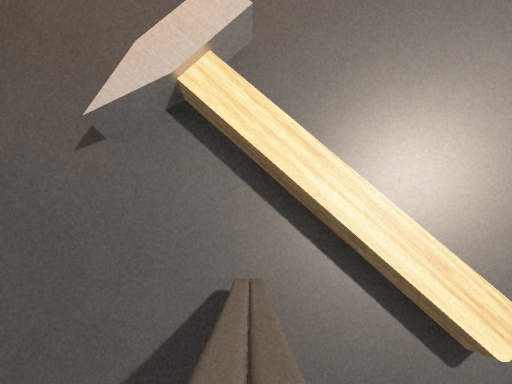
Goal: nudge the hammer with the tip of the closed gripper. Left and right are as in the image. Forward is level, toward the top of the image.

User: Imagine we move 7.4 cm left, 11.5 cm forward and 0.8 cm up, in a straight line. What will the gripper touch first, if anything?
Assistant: The hammer

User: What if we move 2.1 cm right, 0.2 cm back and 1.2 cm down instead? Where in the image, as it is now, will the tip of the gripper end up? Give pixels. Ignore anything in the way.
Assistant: (295, 287)

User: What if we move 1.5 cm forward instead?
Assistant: (249, 248)
